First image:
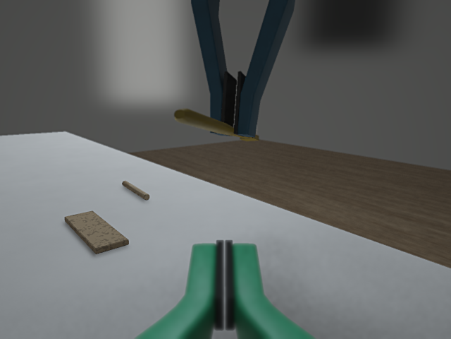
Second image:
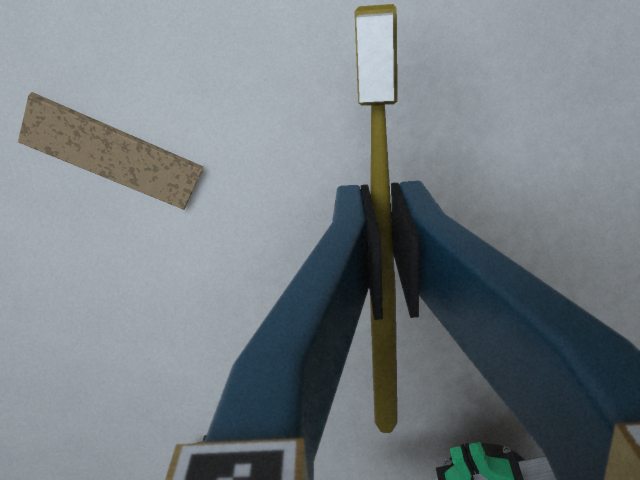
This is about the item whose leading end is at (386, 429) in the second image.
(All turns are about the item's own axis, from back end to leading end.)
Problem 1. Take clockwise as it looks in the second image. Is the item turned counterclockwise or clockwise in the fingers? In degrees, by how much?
7 deg clockwise
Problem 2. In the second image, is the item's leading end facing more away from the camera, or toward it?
Away
